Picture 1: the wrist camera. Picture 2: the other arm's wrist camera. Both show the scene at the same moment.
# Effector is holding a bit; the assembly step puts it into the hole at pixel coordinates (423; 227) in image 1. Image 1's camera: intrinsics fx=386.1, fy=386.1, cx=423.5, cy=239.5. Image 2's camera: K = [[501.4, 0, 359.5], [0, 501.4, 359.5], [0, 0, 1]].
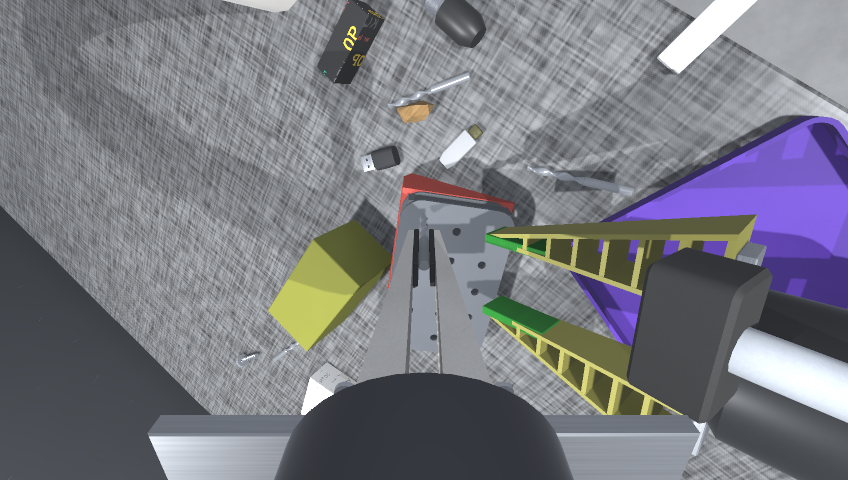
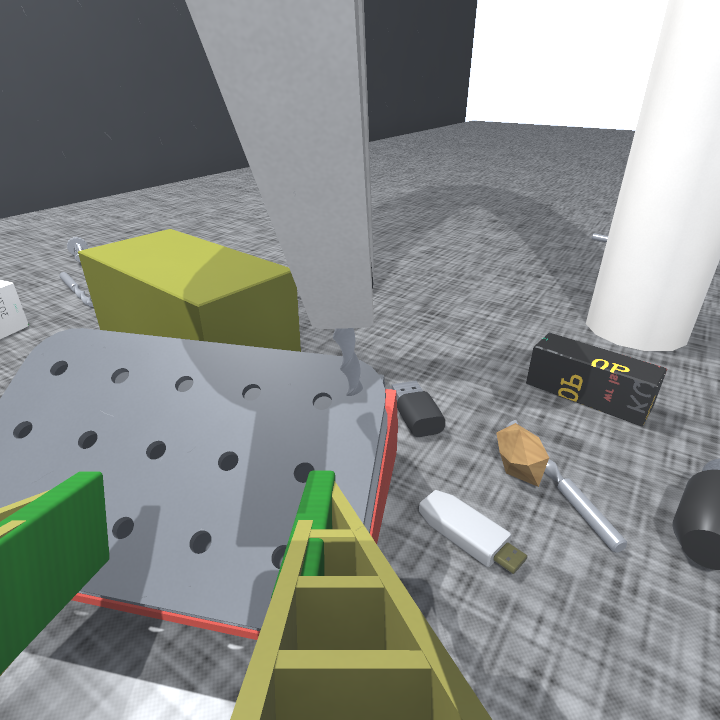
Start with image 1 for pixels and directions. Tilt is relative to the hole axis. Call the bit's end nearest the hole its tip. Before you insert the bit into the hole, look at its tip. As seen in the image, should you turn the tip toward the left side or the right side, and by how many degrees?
The left side, 1.7 degrees

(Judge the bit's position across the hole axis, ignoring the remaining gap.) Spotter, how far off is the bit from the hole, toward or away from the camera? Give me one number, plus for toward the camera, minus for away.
+10.0 mm
